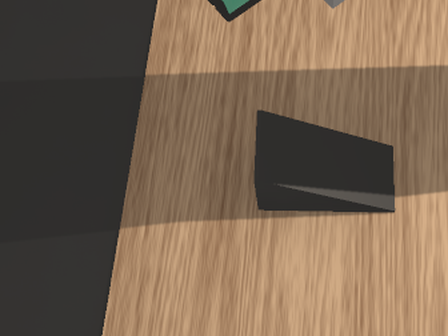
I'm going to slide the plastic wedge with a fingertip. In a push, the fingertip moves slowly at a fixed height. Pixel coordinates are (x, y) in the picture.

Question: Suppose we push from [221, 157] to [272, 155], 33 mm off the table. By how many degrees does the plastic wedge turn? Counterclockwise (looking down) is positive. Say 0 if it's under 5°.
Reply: 0
